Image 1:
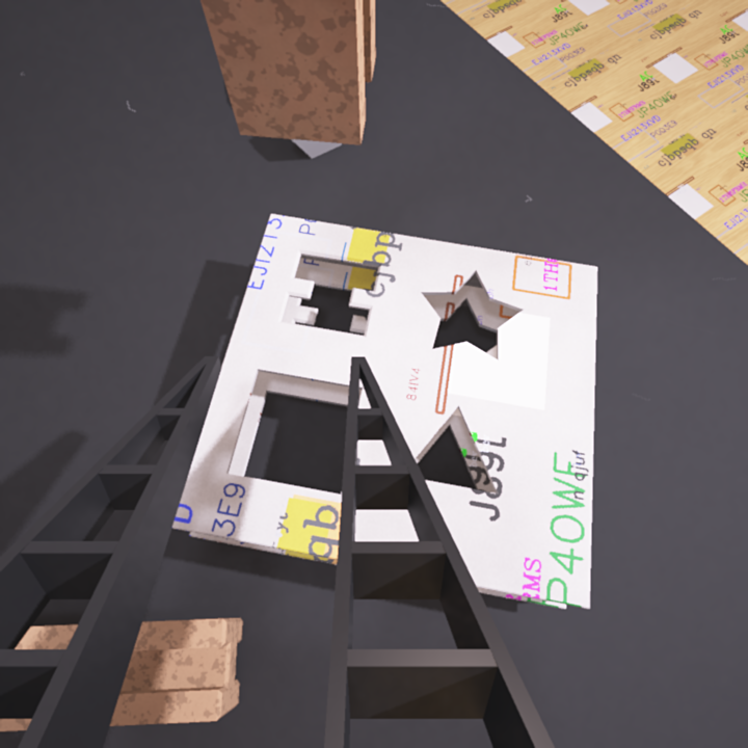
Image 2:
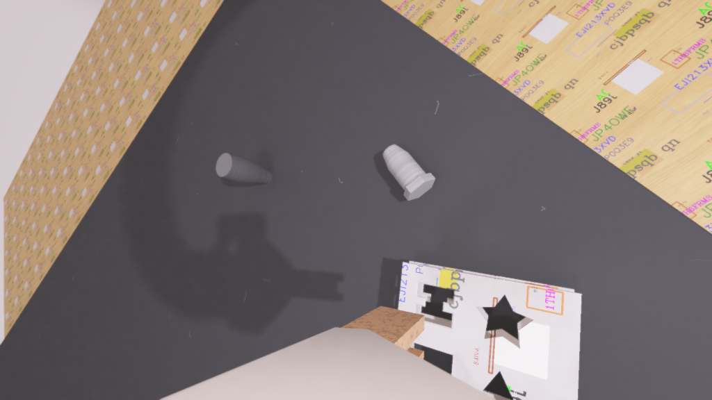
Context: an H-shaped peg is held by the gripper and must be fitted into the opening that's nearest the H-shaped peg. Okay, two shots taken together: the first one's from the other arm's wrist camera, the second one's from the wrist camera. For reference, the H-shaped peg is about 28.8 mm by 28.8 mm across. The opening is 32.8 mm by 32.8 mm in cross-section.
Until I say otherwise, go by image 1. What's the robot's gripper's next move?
Roll the H-shaped peg 4° clockwise, as seen from its tail end. Then push it straight in.
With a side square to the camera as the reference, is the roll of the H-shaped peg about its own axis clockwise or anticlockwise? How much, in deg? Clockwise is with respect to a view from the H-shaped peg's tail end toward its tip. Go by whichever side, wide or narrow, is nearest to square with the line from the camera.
15° clockwise
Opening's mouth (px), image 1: x=331, y=291
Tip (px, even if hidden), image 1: x=310, y=98
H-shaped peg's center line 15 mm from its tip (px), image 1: x=303, y=42
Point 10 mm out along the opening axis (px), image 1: x=329, y=277
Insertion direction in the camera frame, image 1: [-0.02, 0.40, 0.92]
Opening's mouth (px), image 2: x=433, y=304
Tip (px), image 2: x=401, y=333
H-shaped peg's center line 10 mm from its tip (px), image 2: x=395, y=339
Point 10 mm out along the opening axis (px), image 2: x=431, y=306
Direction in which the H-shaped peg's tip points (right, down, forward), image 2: [0.49, 0.12, 0.86]
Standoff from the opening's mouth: 90.0 mm
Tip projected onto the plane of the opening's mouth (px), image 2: x=433, y=305
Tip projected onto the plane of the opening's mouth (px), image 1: x=329, y=292
